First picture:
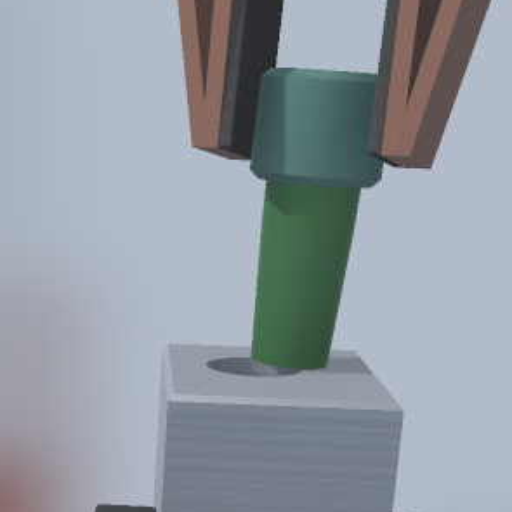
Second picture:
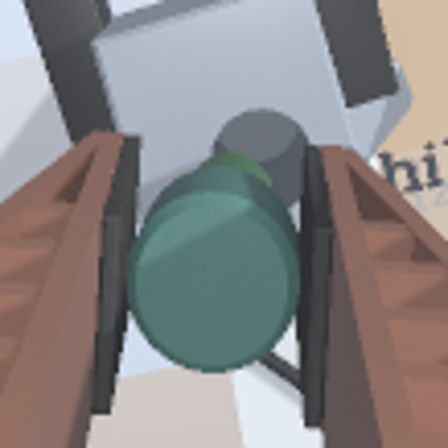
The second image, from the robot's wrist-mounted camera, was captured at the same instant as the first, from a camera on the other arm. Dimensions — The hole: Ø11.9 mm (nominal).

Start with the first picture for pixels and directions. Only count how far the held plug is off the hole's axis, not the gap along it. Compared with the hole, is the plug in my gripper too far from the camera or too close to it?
It's too far from the camera.
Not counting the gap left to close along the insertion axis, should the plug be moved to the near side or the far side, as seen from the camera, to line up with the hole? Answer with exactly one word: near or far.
near
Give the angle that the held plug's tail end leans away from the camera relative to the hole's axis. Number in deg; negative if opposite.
+1
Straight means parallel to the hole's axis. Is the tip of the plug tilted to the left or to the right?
The tip is tilted to the left.
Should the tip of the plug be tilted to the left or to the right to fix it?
The tip should be tilted to the right.
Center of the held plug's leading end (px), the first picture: [288, 361]
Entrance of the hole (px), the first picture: [254, 366]
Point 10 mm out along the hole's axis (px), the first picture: [260, 286]
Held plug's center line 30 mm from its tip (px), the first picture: [323, 115]
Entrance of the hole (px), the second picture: [262, 162]
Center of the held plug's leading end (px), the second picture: [230, 195]
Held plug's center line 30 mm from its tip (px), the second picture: [215, 269]
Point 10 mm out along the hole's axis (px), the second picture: [264, 179]
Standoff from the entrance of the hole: 0.4 mm
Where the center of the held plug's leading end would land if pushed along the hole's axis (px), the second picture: [230, 194]
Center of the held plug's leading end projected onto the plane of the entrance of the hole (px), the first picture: [288, 364]
